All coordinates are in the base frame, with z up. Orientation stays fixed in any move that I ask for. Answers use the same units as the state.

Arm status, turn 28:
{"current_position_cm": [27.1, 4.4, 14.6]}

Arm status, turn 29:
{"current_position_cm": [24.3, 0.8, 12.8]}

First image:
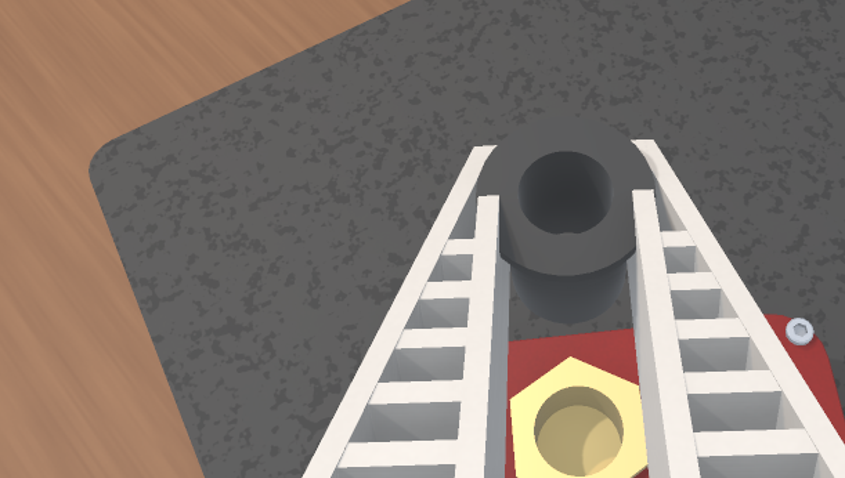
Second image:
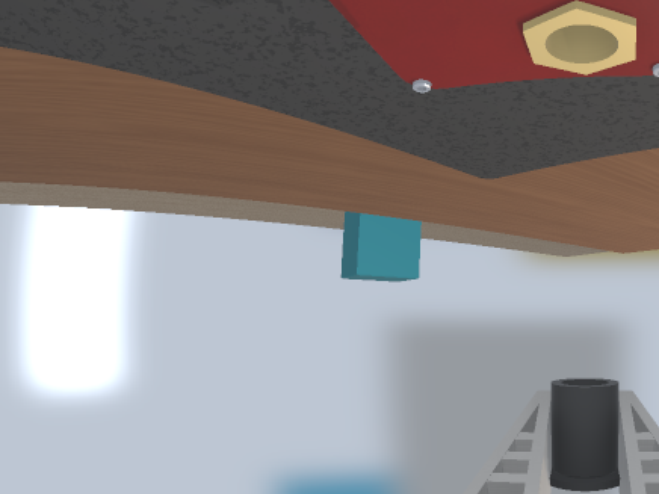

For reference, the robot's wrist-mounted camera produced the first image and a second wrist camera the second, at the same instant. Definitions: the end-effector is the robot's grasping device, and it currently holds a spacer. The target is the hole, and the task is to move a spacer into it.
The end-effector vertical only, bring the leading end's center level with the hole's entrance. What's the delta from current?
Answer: [0.0, 0.0, -8.9]
